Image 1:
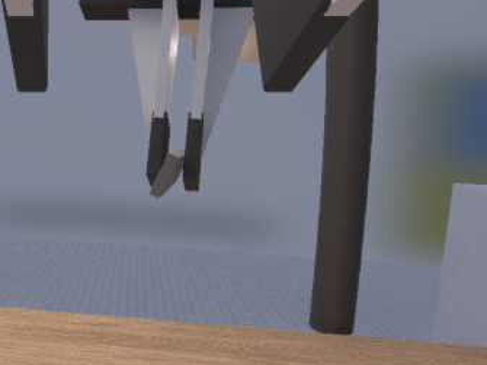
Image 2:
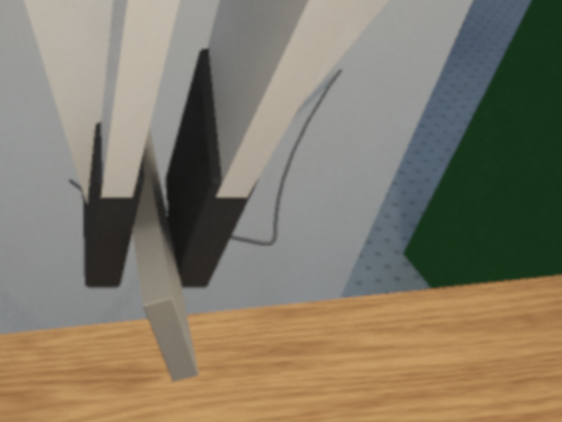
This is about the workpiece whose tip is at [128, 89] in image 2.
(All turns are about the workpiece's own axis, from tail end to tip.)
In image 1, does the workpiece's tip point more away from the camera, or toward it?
toward
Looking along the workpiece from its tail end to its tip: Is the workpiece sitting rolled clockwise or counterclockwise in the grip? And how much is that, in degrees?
counterclockwise, 22 degrees
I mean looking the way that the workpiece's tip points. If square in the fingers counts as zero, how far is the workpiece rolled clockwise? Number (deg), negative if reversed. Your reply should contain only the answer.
-22
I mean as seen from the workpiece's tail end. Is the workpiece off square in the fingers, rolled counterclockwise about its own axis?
yes
